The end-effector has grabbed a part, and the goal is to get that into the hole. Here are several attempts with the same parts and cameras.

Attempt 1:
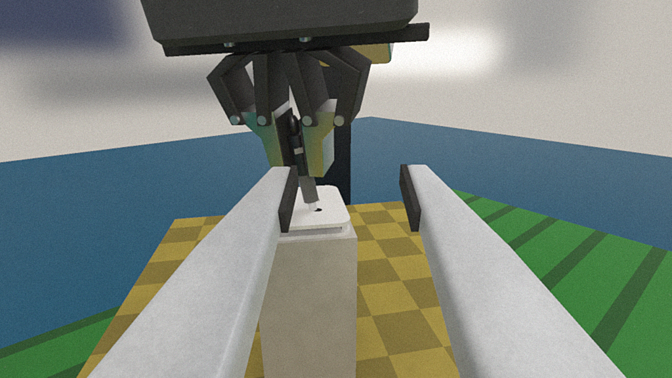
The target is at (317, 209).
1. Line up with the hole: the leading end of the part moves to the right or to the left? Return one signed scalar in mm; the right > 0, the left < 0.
2.3
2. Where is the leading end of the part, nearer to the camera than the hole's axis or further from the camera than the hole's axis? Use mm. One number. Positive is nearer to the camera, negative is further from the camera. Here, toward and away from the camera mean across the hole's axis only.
0.2
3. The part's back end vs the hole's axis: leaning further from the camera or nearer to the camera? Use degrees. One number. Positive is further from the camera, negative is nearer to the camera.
-2
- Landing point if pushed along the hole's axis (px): (313, 210)

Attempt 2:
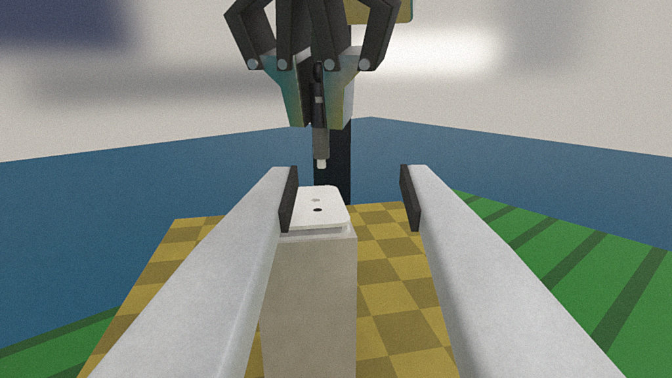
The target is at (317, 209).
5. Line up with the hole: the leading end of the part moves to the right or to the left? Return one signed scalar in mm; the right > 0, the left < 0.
-2.7
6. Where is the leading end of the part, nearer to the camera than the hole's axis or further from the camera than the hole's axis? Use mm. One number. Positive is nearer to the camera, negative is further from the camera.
2.4
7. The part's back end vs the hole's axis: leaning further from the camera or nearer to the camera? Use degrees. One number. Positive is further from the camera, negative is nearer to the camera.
-3
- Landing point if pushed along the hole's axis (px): (322, 211)

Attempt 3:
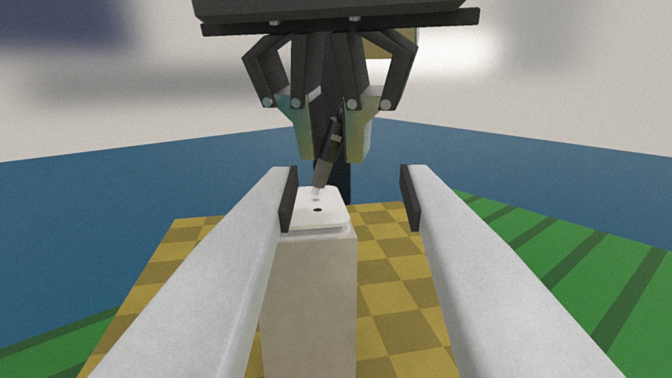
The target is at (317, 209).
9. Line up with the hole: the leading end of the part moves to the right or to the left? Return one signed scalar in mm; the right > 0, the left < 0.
1.5
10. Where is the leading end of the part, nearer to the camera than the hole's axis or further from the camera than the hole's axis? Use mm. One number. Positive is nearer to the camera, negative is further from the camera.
-2.7
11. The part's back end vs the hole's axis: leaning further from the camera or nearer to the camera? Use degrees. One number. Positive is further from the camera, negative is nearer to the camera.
-8
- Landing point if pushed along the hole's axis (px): (315, 208)

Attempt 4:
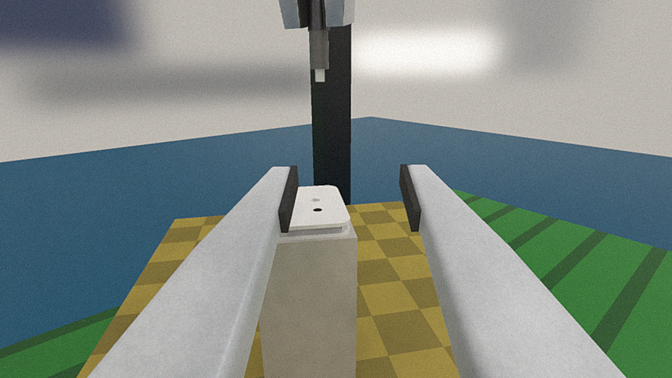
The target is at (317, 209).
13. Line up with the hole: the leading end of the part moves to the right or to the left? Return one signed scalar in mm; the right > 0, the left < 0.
-2.9
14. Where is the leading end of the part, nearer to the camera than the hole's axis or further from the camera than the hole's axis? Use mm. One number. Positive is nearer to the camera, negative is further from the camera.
7.6
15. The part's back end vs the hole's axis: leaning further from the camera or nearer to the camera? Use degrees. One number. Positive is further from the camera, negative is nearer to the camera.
1
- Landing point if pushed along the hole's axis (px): (323, 215)

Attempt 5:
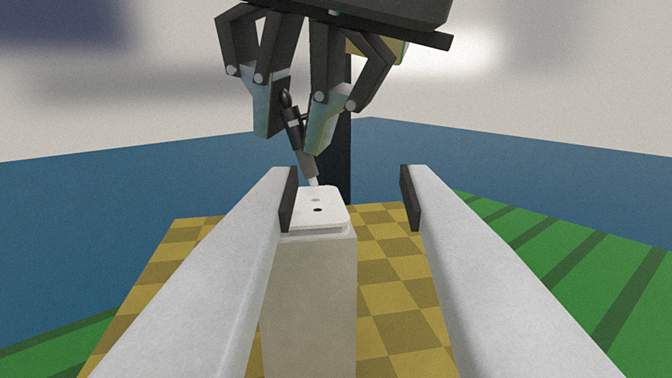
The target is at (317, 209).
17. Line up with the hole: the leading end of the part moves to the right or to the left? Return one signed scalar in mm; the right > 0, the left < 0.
1.3
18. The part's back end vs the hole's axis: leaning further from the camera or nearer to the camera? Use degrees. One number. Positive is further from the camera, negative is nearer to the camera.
3
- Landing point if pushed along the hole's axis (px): (315, 209)

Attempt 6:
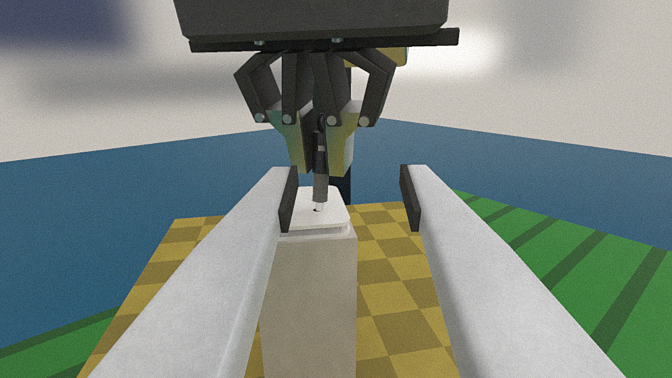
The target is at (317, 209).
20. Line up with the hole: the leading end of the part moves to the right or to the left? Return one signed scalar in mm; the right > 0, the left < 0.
-1.1
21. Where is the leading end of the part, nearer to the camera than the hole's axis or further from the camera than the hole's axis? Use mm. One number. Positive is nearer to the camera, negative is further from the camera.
0.5
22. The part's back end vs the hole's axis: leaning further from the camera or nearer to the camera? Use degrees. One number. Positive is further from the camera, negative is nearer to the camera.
1
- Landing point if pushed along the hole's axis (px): (319, 210)
